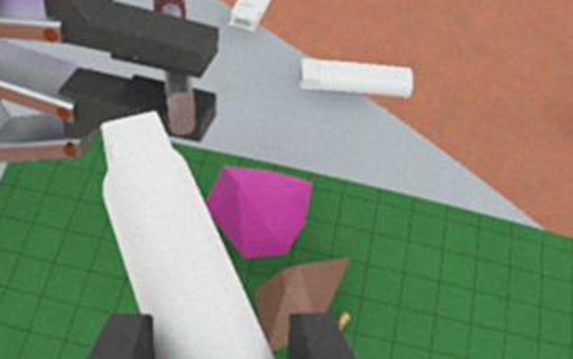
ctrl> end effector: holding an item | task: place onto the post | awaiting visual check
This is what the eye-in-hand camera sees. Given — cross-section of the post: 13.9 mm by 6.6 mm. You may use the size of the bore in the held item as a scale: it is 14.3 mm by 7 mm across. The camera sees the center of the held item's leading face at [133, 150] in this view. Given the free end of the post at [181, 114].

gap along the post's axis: 13.0 mm
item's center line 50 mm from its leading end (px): [194, 310]
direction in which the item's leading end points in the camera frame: [-0.31, -0.75, 0.59]
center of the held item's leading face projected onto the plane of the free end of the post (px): [131, 115]
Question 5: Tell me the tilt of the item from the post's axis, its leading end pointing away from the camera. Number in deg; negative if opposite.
2
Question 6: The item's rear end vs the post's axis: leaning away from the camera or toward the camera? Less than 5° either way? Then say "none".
none
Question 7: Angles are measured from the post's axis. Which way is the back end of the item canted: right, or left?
It's canted right.
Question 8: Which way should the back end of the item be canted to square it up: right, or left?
It should be canted left.
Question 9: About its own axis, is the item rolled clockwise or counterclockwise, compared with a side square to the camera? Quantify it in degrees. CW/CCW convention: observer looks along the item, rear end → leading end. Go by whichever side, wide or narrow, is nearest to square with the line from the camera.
clockwise, 10°
